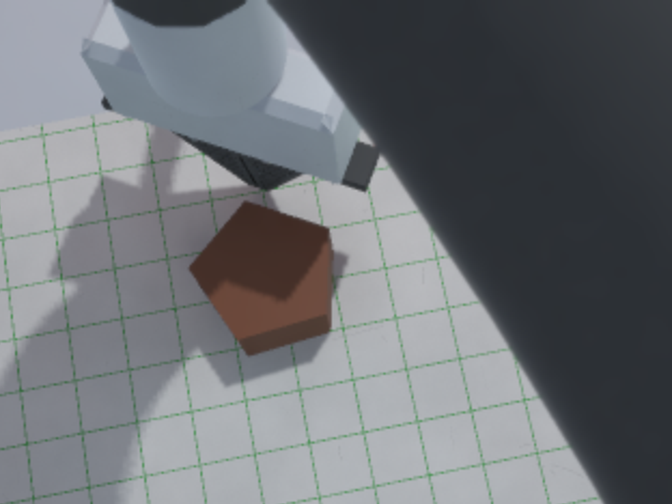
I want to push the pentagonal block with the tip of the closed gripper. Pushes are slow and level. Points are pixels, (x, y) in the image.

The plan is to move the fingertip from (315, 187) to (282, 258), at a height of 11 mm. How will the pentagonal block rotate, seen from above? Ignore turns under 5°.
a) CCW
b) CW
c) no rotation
c

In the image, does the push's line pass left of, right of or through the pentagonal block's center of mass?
Through it
